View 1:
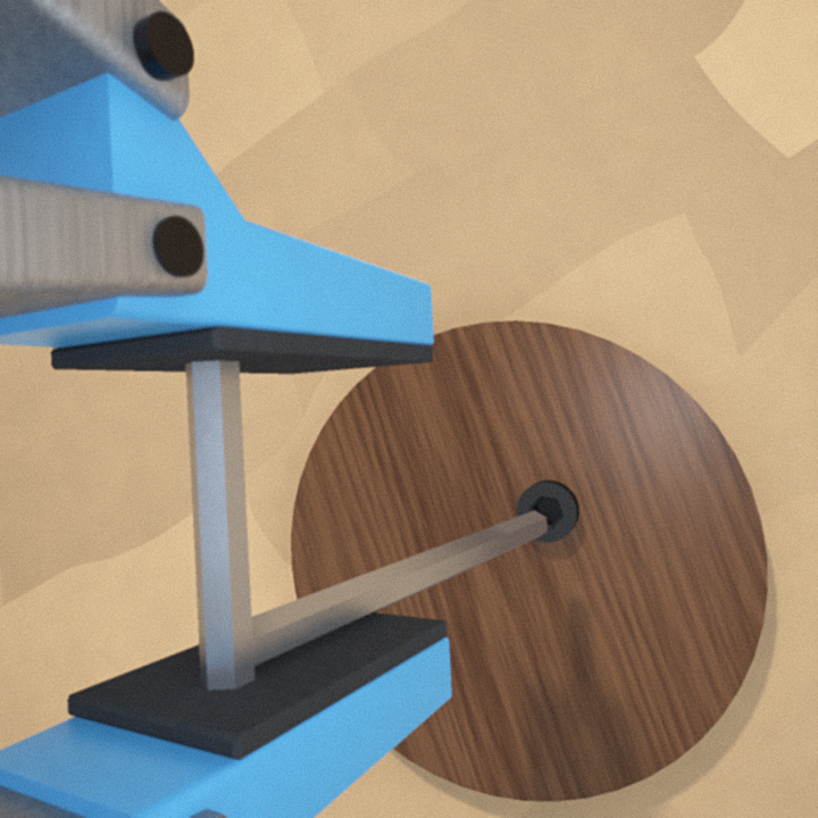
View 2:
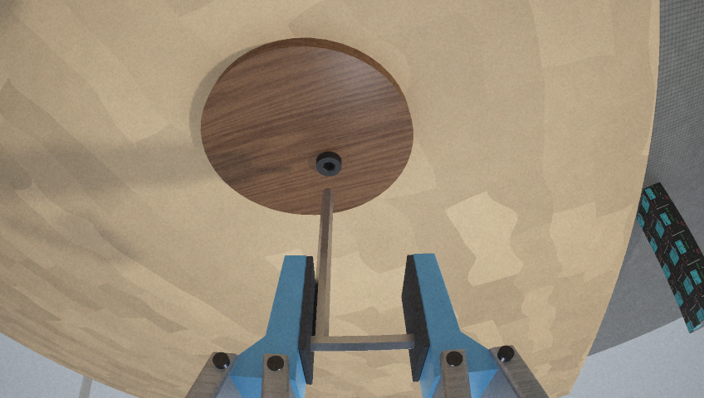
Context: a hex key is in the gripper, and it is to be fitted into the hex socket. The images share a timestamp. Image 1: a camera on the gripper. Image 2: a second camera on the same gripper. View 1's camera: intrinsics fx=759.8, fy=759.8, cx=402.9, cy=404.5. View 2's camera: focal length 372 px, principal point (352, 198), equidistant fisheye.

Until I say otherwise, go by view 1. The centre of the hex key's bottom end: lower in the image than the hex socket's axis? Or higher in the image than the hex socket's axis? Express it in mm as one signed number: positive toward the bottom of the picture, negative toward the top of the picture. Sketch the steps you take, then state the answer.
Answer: Leading end at (535, 524), hex socket at (546, 512)
Gap along the axis ≈ 17.0 mm
Pushed straight in, it lands at (548, 512)
Its miss has a component of 0.2 px toward the top of the picture
Scale that way ≈ 4.59 px/mm
Offset = 0.2 / 4.59 = 0.0 mm
Final answer: 0.0
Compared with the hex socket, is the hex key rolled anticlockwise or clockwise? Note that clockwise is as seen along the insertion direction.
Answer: Clockwise
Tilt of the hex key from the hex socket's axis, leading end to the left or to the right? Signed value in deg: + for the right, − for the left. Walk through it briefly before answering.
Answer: Leading end at (535, 524)
50 mm back along its center line: (403, 579)
If it were straight, that would be at (474, 580)
The difference has a component of 73.3 px to the left
At about 7.0 px/mm, that's 73.3 / 7.0 = 10.5 mm
Its back end leans asin(10.5 / 50) = 12° that way, so its leading end points to the right
Final answer: 12
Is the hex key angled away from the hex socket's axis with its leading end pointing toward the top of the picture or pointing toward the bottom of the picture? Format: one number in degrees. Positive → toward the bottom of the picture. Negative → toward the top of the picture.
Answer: -1
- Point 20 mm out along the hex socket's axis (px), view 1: (530, 526)
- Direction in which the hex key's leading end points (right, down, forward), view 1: [0.52, -0.02, 0.85]
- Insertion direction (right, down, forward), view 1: [0.33, 0.00, 0.94]
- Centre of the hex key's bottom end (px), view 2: (328, 191)
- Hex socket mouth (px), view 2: (328, 167)
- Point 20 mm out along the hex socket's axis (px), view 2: (327, 195)
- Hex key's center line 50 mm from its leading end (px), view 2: (323, 266)
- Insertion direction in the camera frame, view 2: [-0.02, -0.74, 0.67]
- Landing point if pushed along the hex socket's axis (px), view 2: (328, 167)
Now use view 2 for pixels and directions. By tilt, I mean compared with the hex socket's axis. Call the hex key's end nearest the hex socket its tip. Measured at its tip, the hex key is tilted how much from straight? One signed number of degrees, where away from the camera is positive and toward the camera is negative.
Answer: +12°
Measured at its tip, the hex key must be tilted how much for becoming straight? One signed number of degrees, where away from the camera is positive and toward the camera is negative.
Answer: -12°
